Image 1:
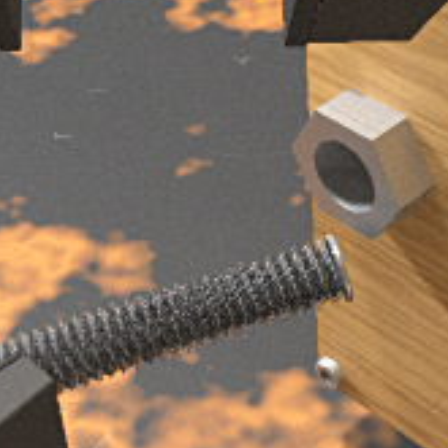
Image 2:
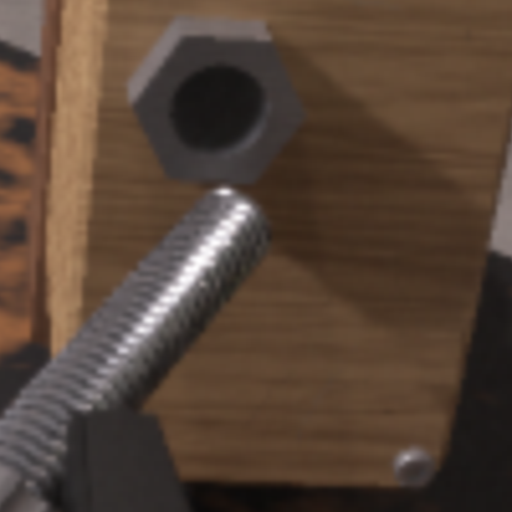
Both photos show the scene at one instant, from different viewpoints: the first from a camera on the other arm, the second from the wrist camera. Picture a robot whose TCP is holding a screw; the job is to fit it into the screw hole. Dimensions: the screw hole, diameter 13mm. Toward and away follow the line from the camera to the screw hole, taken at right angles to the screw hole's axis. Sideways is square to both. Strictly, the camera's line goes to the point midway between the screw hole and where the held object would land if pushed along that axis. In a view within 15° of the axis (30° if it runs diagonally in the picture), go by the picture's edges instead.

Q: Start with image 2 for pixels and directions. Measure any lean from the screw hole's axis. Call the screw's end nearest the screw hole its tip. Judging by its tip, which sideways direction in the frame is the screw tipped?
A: Right
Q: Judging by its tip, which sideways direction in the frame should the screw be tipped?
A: Left
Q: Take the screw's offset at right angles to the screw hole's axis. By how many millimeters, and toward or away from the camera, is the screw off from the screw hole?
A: 15 mm away from the camera.
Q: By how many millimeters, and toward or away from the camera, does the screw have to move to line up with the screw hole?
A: 15 mm toward the camera.
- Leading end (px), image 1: (343, 267)
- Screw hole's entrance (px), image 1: (344, 176)
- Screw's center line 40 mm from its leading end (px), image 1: (107, 342)
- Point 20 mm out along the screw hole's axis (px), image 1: (252, 238)
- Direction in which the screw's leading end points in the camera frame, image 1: [0.95, -0.31, -0.05]
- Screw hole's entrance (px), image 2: (219, 111)
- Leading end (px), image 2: (233, 226)
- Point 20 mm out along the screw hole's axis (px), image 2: (239, 171)
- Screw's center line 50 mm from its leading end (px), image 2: (44, 444)
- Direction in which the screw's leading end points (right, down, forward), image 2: [0.47, -0.50, 0.73]
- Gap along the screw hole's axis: 4 mm
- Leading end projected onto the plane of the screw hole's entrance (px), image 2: (229, 214)
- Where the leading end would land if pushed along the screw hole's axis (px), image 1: (359, 255)
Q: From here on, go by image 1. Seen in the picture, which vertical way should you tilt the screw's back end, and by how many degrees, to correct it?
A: Down, 17.2°
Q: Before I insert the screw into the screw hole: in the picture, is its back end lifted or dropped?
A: Lifted
